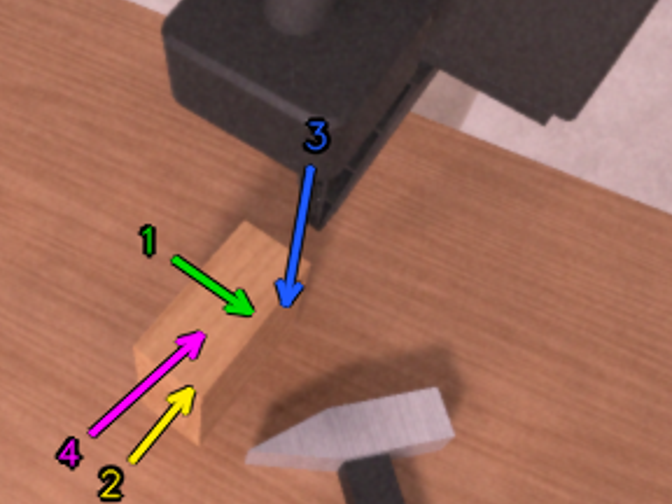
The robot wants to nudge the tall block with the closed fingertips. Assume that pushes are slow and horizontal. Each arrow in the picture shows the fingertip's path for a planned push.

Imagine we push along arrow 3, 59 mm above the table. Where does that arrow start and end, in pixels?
From (310, 168) to (286, 302)

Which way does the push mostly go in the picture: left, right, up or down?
down

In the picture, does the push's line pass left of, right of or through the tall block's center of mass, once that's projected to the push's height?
Right of it

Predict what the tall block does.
It slides, and turns clockwise by about 20° (seen from above).
